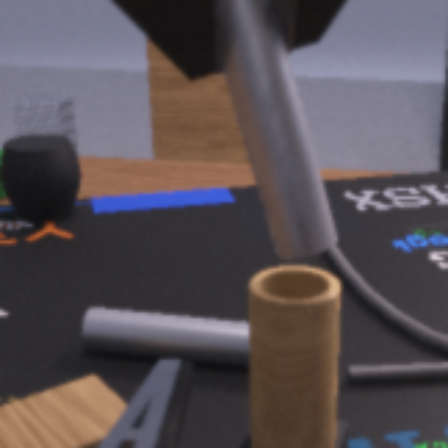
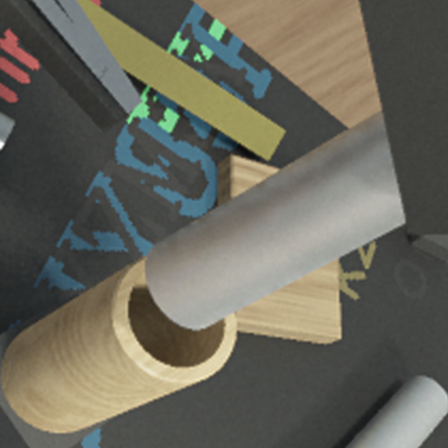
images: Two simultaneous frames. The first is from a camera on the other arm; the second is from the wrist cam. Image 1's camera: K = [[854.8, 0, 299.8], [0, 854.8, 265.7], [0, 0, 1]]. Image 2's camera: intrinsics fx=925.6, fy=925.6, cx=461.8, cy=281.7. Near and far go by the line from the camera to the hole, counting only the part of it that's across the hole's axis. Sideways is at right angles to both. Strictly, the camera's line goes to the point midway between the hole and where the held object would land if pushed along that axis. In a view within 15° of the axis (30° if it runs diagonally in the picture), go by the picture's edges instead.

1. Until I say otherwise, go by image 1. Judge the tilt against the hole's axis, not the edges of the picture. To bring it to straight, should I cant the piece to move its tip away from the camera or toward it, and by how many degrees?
Tip away from the camera, 4°

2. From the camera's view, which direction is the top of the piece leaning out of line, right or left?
Left

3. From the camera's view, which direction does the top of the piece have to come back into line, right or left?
Right

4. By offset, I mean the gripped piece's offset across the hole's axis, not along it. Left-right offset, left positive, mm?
-2.5 mm

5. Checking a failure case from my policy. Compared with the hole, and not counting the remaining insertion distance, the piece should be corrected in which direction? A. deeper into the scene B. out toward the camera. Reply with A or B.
A

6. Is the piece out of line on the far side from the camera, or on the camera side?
On the camera side, 4.3 mm.

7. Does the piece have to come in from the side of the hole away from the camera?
No
